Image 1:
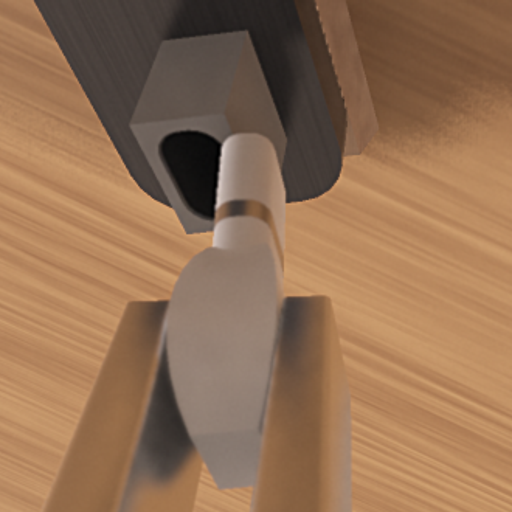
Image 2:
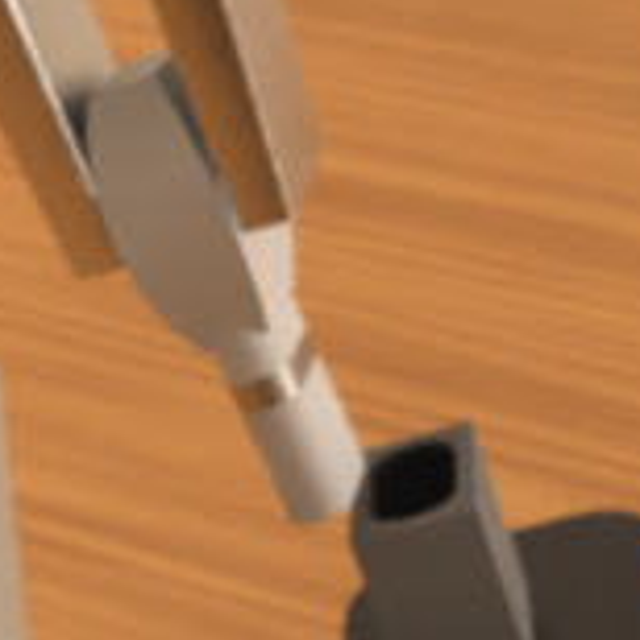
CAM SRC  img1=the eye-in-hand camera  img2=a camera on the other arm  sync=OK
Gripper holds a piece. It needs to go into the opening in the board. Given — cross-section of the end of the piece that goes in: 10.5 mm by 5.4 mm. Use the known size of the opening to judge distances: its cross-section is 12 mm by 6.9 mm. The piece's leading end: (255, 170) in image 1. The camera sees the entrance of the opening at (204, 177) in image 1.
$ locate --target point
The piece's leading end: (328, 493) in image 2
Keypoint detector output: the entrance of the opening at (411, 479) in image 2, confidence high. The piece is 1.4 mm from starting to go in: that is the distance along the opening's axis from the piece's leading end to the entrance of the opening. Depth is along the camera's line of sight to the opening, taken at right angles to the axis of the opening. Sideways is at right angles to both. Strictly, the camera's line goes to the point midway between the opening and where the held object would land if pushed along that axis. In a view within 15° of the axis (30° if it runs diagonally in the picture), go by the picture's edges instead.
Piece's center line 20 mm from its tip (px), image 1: (246, 310)
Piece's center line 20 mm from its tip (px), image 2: (228, 271)
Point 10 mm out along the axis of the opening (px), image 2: (373, 372)
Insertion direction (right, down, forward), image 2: [0.35, 0.83, 0.44]
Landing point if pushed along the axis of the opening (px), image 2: (334, 508)
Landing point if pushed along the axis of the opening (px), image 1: (257, 162)
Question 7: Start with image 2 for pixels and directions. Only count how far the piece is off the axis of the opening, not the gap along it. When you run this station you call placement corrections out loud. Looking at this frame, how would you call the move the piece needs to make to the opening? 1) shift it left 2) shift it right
2
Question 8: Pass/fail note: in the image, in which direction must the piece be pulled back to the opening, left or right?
Right
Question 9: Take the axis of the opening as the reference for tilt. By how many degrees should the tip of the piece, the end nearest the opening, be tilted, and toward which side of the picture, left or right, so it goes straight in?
3.3° to the left
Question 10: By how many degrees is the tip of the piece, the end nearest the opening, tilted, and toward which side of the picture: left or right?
3.3° to the right
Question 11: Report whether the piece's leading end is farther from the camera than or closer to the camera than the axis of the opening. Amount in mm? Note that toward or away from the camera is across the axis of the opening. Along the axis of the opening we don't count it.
0 mm
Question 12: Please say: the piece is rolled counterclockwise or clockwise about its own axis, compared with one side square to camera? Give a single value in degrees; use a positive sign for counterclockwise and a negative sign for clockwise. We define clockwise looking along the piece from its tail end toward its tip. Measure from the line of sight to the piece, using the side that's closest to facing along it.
-19.8
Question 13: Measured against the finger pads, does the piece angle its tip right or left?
Right
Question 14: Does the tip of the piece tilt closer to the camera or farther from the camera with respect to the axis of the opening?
Closer
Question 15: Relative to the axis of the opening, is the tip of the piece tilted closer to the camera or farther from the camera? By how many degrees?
5.0° closer
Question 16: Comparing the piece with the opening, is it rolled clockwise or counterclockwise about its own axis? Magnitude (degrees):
7.0° clockwise
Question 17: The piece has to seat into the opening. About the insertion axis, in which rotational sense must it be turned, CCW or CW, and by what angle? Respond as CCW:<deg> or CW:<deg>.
CCW:7.0
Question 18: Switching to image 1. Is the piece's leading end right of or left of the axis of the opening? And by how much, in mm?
5 mm right
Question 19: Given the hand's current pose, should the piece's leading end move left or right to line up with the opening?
Left
